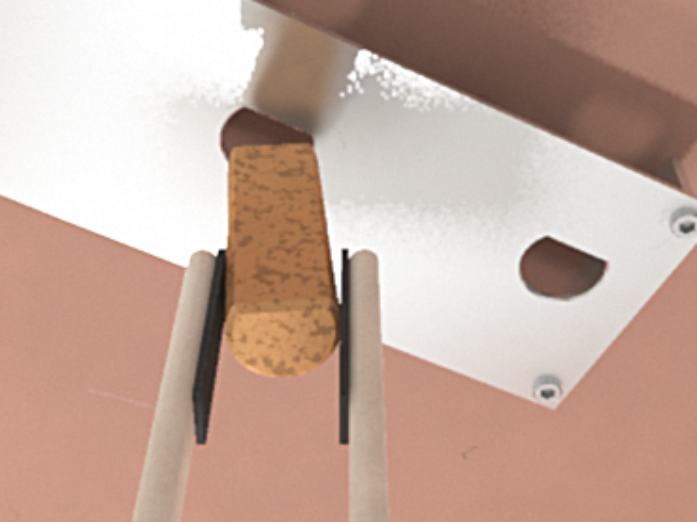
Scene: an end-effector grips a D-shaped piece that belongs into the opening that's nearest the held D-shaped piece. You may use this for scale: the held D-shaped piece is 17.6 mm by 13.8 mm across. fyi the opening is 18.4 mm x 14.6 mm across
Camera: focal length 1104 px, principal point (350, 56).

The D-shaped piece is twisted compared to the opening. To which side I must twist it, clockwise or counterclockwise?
Clockwise
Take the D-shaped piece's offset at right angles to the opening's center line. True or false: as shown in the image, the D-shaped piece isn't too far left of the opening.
True
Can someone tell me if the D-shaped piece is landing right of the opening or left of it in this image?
It's landing right of it.
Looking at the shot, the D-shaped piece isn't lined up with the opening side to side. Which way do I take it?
Left
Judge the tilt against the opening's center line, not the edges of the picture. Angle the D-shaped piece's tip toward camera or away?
toward
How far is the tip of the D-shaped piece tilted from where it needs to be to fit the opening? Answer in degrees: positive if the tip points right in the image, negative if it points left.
-6°
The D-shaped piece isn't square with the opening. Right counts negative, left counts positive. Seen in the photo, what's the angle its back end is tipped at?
-6°
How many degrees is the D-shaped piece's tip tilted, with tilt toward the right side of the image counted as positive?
-6°
